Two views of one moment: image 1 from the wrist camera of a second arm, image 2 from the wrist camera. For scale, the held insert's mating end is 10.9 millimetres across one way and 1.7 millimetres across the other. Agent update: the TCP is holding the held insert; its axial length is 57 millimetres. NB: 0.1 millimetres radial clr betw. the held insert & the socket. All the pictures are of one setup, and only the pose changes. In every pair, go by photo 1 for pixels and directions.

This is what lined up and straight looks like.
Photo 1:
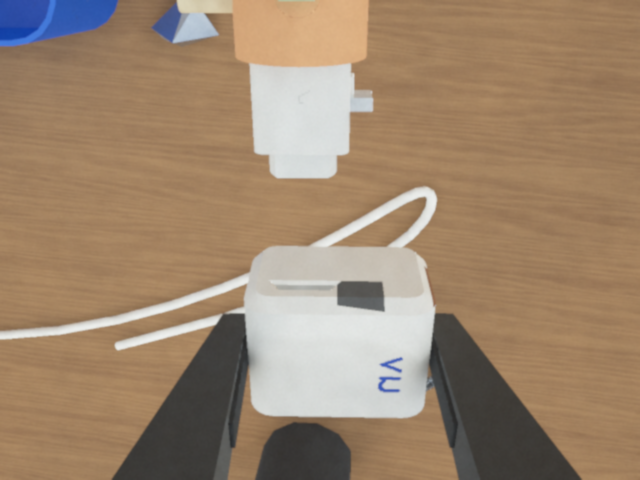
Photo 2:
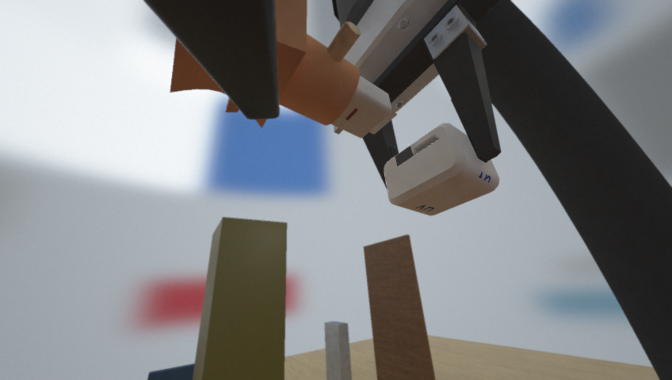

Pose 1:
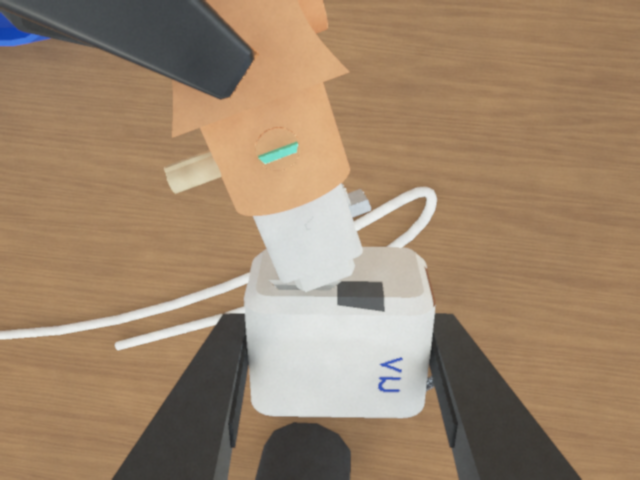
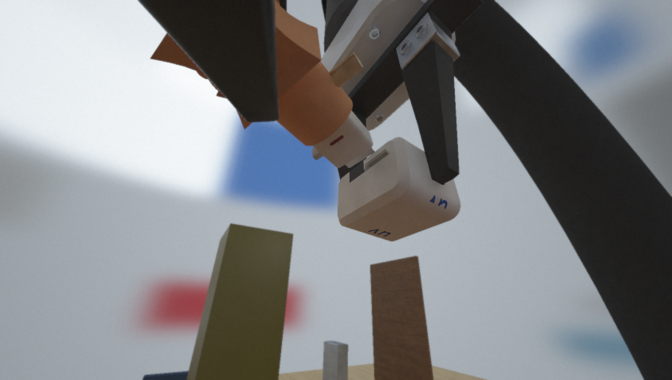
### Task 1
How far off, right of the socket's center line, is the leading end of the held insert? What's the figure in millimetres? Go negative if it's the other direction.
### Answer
4.1

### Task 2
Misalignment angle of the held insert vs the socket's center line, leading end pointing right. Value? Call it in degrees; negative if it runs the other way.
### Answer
17.4
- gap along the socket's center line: 2.4 mm
